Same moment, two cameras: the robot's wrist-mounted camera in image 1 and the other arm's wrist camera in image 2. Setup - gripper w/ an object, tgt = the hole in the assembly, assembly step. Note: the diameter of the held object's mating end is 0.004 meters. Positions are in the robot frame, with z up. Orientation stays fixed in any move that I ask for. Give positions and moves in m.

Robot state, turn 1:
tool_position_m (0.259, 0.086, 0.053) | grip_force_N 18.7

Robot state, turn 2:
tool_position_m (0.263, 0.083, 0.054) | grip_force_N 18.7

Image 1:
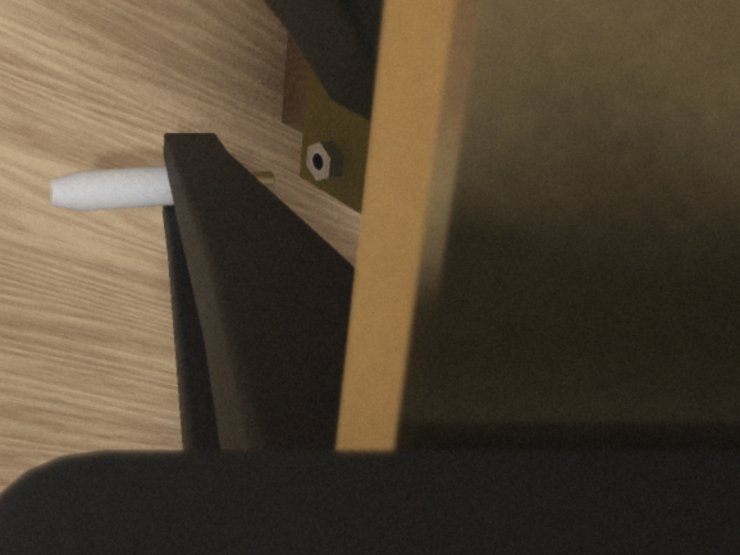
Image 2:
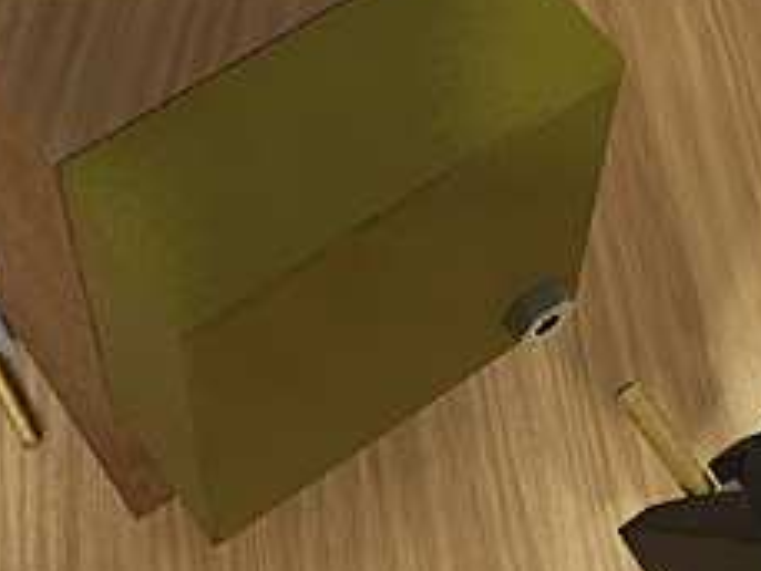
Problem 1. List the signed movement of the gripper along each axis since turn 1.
(0.004, -0.003, 0.001)
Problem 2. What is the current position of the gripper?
(0.263, 0.083, 0.054)
